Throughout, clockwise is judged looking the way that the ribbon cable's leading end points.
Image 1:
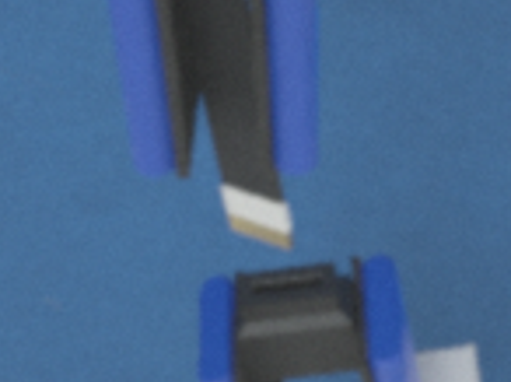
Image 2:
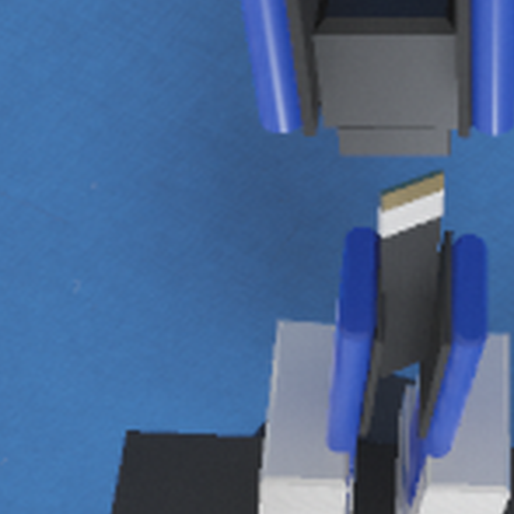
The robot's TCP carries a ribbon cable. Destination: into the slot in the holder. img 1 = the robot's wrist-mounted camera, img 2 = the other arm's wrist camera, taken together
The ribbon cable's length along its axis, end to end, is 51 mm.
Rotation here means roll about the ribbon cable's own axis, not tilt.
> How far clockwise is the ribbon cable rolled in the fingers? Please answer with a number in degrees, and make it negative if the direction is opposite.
27.5
